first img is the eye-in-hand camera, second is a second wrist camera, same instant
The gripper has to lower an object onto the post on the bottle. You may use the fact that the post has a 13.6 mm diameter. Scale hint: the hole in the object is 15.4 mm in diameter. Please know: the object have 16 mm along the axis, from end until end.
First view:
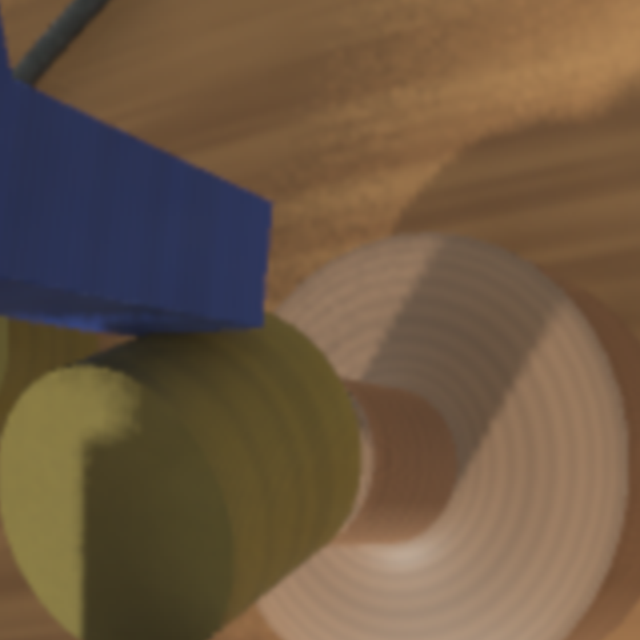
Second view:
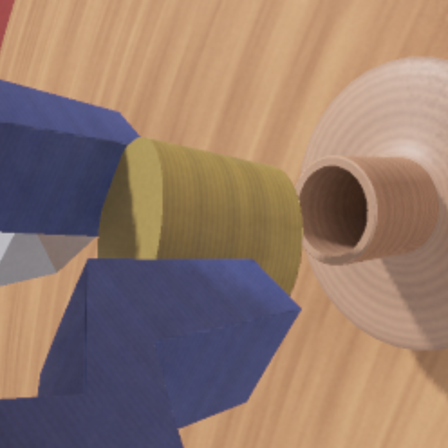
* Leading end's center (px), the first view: (249, 437)
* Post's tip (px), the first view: (298, 459)
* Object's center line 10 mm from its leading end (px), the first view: (167, 485)
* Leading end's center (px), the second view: (259, 247)
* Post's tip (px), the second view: (331, 210)
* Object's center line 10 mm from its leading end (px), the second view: (180, 236)
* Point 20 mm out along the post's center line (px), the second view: (216, 220)
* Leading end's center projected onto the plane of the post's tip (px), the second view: (324, 239)
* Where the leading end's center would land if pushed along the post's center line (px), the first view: (336, 445)

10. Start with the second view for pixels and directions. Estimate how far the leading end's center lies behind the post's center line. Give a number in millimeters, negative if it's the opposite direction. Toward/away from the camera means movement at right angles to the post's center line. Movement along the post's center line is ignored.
2

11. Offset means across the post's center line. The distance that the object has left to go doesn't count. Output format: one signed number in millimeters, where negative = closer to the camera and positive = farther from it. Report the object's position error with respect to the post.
2

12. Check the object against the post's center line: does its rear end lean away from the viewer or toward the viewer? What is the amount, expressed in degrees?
16° away

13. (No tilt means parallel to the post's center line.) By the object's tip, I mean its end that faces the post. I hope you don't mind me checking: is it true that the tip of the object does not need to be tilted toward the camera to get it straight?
Yes

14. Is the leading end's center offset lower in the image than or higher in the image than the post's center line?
Lower

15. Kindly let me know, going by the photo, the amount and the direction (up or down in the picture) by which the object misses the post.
Down, 3 mm

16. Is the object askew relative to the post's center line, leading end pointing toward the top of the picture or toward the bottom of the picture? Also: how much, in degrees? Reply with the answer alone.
13° down

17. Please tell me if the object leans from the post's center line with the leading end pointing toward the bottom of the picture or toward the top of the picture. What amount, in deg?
13° down

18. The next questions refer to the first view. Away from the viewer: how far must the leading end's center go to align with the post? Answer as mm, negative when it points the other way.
3

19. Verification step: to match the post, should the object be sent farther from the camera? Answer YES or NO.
YES
